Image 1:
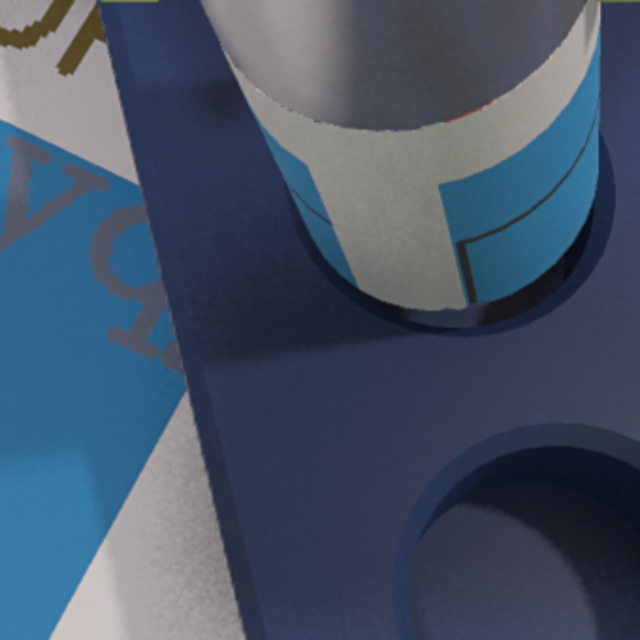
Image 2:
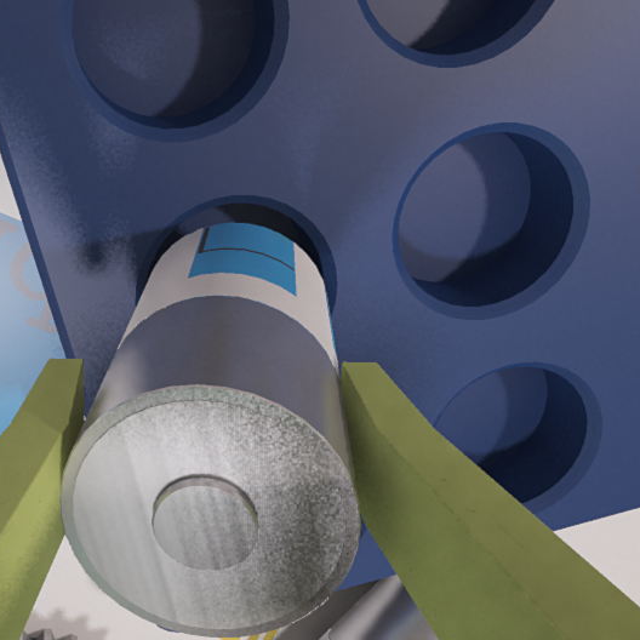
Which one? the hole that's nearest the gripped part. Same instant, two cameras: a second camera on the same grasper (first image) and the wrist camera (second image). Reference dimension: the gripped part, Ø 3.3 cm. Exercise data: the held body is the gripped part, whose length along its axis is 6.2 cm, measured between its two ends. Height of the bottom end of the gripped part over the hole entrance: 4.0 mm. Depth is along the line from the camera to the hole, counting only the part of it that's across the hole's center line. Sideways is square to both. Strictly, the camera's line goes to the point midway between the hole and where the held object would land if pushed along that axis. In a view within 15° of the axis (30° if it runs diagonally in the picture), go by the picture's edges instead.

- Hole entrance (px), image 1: [452, 181]
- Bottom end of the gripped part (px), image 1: [447, 171]
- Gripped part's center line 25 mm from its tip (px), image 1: [415, 28]
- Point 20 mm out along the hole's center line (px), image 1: [481, 73]
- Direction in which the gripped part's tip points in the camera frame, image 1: [0.14, 0.20, 0.97]
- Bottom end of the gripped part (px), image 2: [234, 309]
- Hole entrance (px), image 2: [237, 294]
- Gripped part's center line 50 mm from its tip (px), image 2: [213, 464]
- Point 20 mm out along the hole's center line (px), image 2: [262, 338]
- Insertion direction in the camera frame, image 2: [-0.09, -0.33, 0.94]
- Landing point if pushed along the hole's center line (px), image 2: [230, 301]
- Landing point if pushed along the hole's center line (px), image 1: [442, 190]

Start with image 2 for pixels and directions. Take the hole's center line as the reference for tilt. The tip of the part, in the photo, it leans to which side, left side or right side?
right

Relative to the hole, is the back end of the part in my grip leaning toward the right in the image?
No

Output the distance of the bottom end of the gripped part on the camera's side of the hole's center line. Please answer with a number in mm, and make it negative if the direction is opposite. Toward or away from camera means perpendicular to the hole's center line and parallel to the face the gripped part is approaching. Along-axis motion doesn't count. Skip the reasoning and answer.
-1

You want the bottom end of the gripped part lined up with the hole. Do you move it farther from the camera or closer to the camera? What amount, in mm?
Closer, 1 mm
